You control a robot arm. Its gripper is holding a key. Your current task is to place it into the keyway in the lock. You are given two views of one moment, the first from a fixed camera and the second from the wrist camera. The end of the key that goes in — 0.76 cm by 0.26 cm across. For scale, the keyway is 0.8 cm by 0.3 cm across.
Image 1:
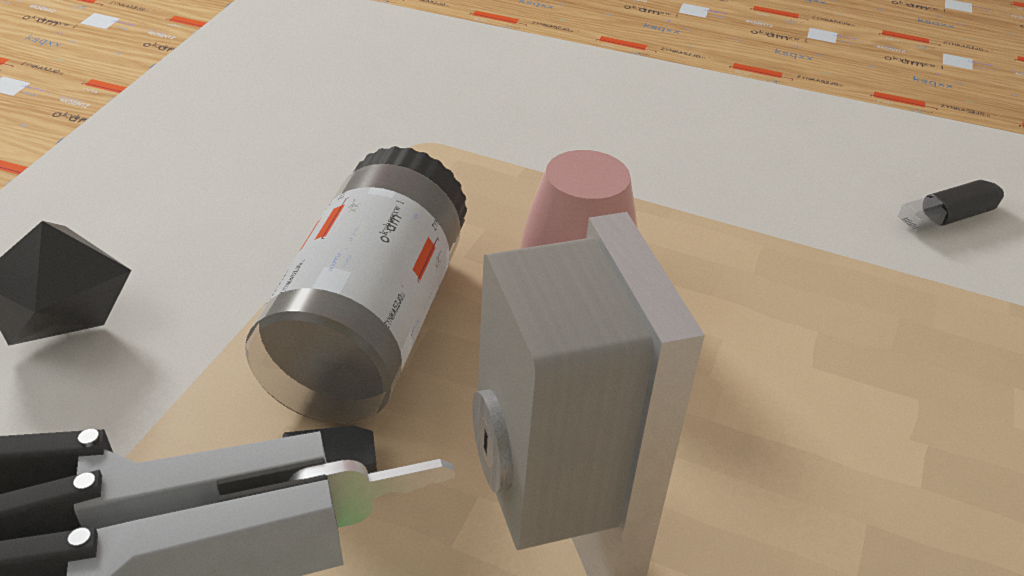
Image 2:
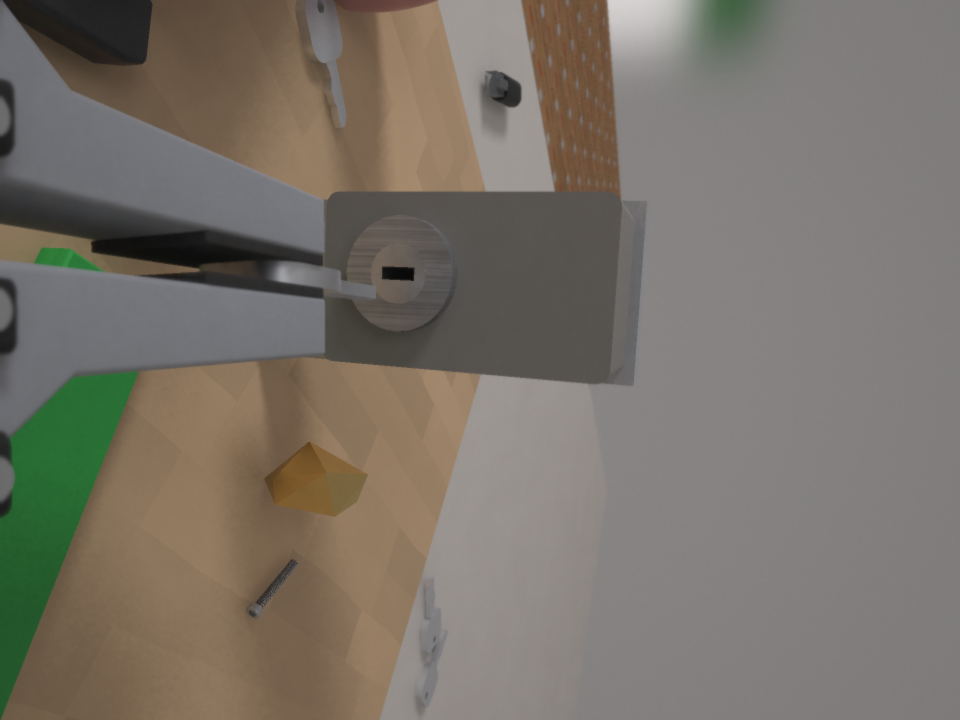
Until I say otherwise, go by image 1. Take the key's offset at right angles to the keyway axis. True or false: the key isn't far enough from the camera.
True
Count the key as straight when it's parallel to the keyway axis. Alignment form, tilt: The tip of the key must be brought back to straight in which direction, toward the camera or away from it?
The tip must be brought back 4° away from the camera.
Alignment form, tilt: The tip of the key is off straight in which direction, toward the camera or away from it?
The tip is off straight by 4° toward the camera.
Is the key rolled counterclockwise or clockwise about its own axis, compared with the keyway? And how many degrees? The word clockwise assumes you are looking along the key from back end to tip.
5 degrees counterclockwise
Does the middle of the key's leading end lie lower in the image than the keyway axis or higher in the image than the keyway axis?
lower
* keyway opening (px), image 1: [485, 441]
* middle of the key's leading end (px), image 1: [453, 470]
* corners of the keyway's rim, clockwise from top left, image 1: [484, 427], [488, 436], [486, 456], [483, 447]
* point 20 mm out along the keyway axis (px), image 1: [409, 457]
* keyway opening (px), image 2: [398, 273]
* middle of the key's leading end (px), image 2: [367, 294]
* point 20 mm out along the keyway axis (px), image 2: [354, 267]
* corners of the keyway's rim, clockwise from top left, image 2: [382, 266], [414, 267], [414, 280], [381, 279]
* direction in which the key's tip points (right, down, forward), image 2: [0.37, -0.01, 0.93]
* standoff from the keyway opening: 10 mm
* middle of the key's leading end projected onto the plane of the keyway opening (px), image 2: [387, 295]
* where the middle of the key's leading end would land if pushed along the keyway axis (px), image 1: [491, 462]
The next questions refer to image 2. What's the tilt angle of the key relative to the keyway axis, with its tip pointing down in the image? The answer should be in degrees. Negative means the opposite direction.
2
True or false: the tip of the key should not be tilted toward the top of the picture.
False
